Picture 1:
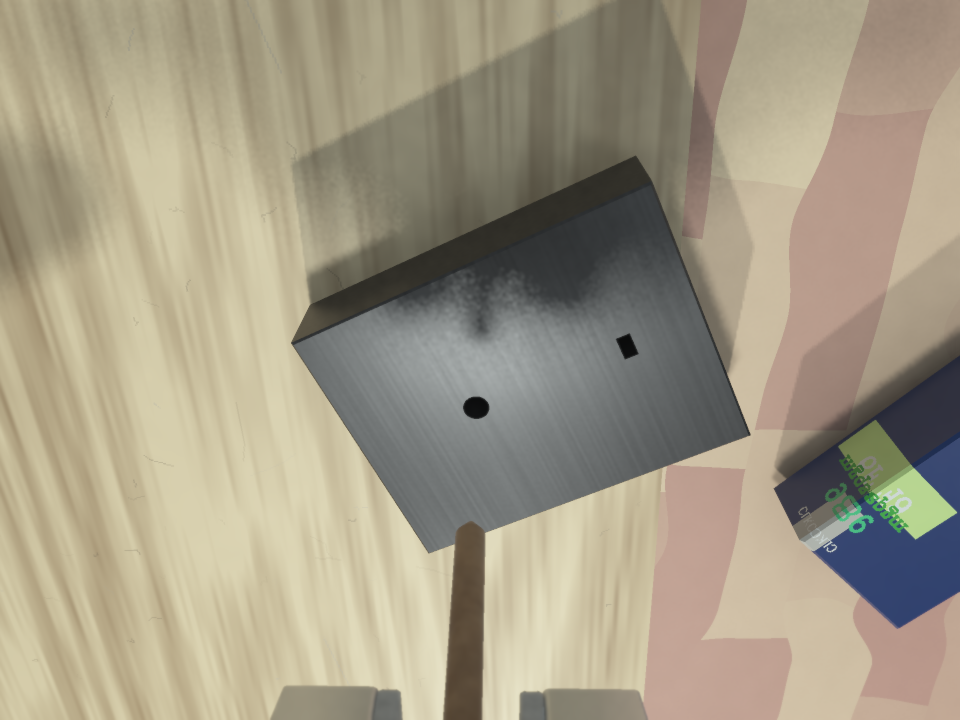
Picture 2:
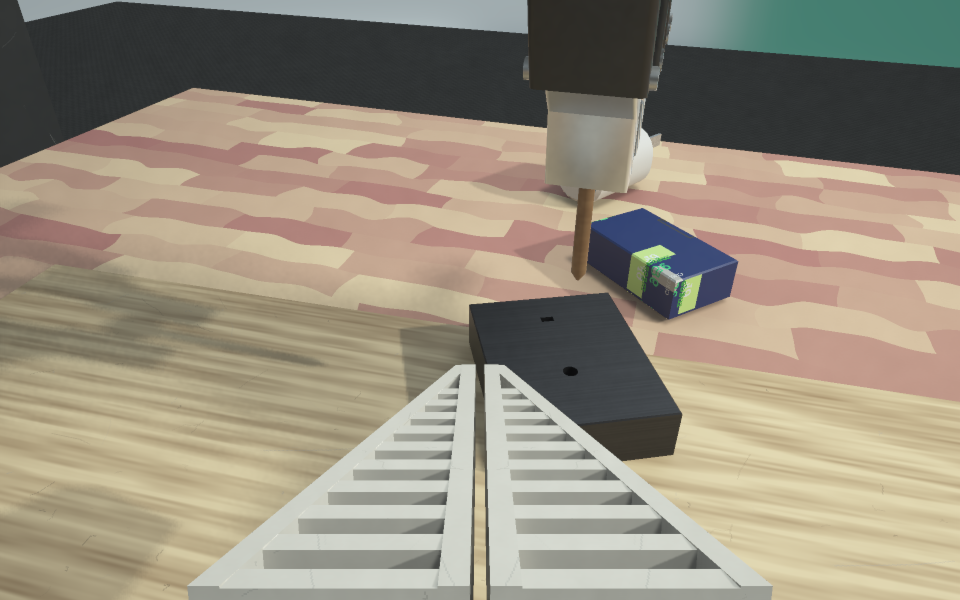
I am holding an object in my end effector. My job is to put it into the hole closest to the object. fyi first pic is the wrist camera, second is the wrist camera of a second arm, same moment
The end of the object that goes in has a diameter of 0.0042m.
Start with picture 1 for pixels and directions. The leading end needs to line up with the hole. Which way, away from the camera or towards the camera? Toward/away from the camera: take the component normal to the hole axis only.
away

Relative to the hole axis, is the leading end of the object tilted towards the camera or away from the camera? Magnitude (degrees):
0°
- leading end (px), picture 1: (470, 524)
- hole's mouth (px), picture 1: (476, 407)
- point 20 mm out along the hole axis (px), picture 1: (473, 474)
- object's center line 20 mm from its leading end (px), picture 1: (466, 631)
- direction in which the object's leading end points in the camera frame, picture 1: [0.02, -0.46, 0.89]
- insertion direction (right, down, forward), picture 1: [0.02, -0.46, 0.89]
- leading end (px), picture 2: (577, 279)
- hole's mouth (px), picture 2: (570, 371)
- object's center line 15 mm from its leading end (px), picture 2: (582, 231)
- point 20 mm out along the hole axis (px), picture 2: (576, 317)
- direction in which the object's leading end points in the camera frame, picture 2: [-0.01, 0.84, 0.54]
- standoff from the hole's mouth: 32.9 mm
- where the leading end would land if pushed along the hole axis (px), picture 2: (568, 371)
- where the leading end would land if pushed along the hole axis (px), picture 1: (476, 404)

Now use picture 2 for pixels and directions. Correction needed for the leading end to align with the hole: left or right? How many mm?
0.7 mm right

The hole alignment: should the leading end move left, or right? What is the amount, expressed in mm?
0.7 mm right

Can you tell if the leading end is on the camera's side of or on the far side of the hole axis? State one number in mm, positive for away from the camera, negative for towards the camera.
0.0
